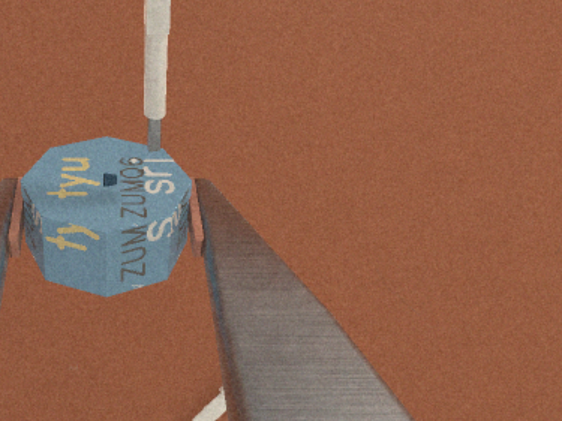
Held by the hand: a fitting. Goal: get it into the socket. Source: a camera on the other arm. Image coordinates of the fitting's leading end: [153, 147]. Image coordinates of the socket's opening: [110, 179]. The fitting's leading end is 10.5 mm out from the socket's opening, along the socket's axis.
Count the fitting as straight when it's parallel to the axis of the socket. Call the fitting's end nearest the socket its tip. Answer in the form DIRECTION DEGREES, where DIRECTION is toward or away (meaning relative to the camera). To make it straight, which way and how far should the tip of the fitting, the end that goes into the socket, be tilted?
away 8
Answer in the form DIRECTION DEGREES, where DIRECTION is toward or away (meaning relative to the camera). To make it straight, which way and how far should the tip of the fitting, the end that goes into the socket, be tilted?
away 8
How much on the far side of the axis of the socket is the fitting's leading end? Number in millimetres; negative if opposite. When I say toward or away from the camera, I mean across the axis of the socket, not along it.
-4
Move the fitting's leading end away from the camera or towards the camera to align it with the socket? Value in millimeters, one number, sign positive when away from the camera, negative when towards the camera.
4
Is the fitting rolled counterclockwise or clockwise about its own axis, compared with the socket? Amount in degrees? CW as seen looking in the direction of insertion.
1° counterclockwise
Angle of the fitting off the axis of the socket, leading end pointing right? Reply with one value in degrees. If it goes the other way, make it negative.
1
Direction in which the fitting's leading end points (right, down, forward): [-0.01, 0.88, 0.48]
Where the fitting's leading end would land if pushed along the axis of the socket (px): [151, 192]
